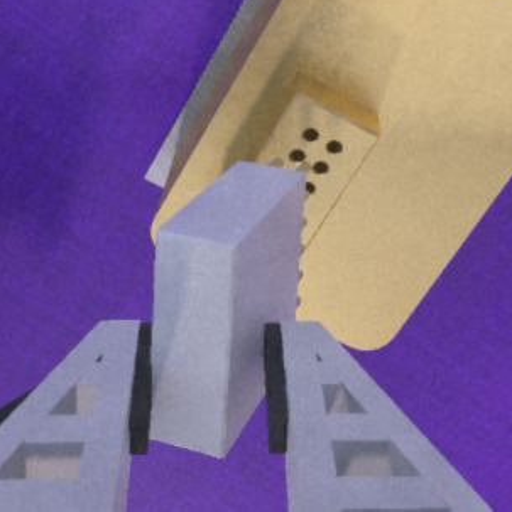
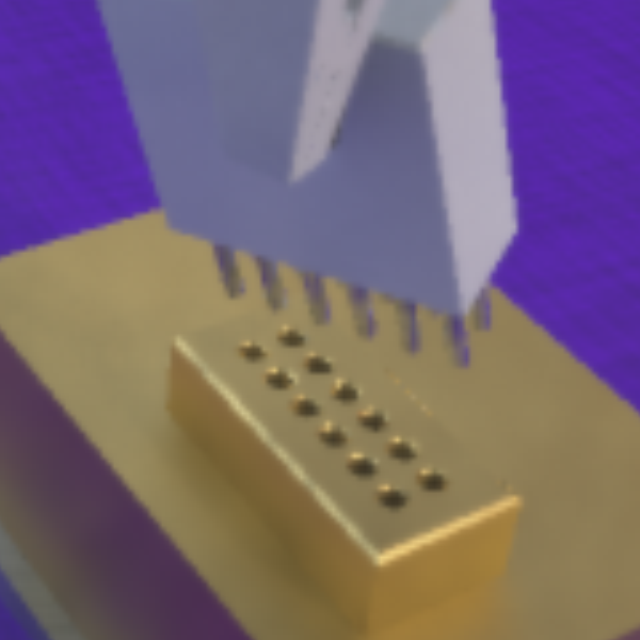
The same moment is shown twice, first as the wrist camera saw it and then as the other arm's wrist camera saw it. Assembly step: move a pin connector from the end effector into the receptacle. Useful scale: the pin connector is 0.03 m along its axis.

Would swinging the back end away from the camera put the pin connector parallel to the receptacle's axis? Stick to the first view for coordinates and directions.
yes
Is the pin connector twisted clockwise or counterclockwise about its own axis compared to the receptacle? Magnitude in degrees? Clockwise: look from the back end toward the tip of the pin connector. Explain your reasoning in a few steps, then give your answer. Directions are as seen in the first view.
Across its tip, its midline runs from (268, 228) to (306, 235)
Matched to the receptacle, that would run from (271, 220) to (303, 243)
So it's rolled about 27° counterclockwise
=> counterclockwise, 27°
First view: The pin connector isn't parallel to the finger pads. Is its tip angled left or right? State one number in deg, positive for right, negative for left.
22
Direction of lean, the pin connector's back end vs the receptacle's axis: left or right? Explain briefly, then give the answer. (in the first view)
Tip at (287, 232)
30 mm back along its center line: (190, 346)
If it were straight, that would be at (277, 397)
The difference has a component of 90.2 px left
At about 10.61 px/mm, that's 90.2 / 10.61 = 8.5 mm
Its back end leans asin(8.5 / 30) = 16° that way, so its tip points right
=> left
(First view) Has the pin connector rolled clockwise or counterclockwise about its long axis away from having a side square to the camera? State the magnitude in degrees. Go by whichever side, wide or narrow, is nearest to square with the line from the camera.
counterclockwise, 33°
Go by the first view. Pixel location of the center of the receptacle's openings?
(289, 193)
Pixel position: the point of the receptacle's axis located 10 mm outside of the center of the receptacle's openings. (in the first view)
(287, 232)
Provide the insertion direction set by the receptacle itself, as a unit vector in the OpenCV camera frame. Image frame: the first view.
[0.05, -0.35, 0.94]
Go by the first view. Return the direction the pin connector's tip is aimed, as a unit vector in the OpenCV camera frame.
[0.32, -0.19, 0.93]
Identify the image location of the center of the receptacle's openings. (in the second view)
(339, 413)
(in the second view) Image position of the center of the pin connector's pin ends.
(355, 306)
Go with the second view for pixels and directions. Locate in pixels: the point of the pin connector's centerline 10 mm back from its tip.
(334, 206)
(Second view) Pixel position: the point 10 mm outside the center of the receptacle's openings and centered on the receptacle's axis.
(355, 304)
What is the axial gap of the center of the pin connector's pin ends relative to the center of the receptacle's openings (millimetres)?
9.8 mm
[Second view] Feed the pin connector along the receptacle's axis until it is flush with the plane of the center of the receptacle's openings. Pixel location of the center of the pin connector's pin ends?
(339, 413)
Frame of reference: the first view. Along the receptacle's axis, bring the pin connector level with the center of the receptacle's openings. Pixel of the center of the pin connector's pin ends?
(289, 193)
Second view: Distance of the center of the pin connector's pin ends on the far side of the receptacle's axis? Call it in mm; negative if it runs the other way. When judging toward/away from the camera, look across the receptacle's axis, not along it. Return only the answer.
0.0
